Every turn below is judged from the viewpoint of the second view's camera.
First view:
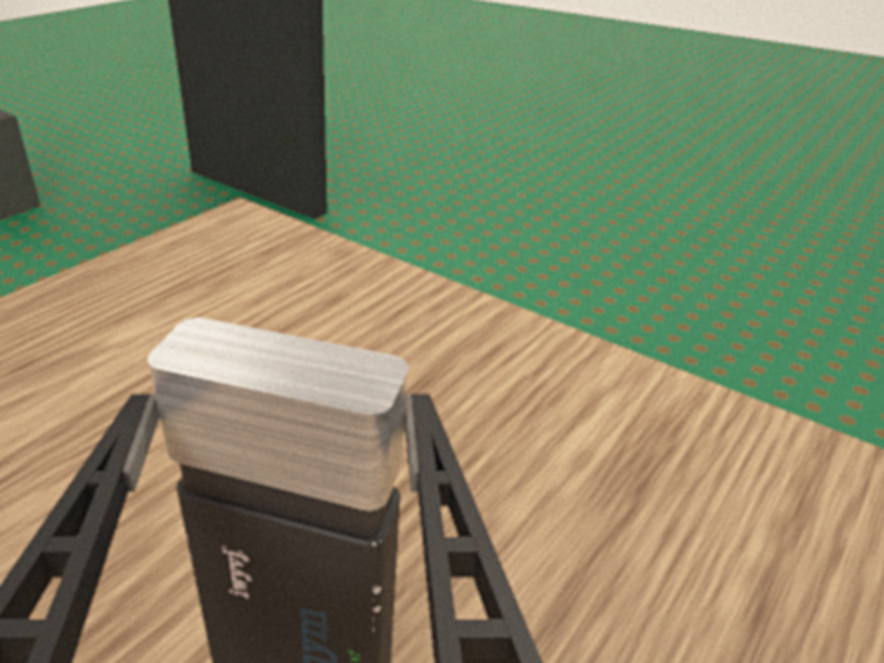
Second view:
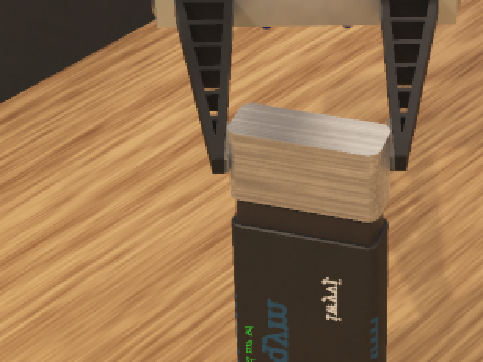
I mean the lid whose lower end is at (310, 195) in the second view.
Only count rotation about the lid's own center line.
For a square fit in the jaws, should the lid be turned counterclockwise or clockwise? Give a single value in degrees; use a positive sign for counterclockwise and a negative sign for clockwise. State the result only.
19
